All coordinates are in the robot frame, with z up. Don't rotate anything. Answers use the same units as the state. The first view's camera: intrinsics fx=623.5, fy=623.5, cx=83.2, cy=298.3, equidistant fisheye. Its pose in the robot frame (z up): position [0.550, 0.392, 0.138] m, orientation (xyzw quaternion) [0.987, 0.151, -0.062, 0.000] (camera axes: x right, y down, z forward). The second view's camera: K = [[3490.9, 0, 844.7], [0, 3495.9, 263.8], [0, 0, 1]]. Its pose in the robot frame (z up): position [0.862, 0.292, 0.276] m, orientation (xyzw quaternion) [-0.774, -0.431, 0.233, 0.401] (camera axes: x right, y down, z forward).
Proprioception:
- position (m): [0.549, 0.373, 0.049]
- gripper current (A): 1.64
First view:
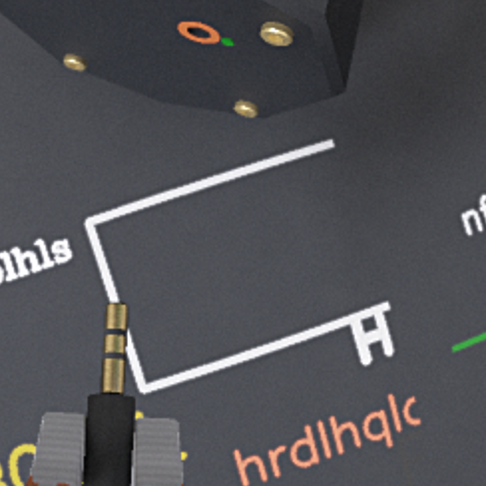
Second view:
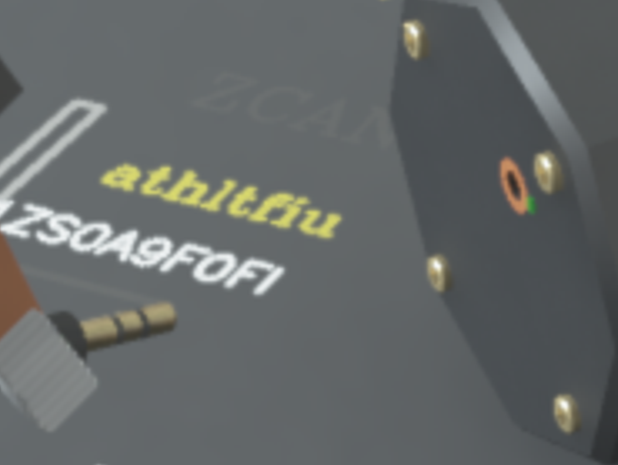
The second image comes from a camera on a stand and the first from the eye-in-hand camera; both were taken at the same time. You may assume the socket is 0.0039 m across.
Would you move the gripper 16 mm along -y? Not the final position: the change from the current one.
[0.000, -0.016, 0.000]
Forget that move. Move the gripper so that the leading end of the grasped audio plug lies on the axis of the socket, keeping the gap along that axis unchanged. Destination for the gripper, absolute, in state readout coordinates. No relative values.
[0.549, 0.373, 0.051]
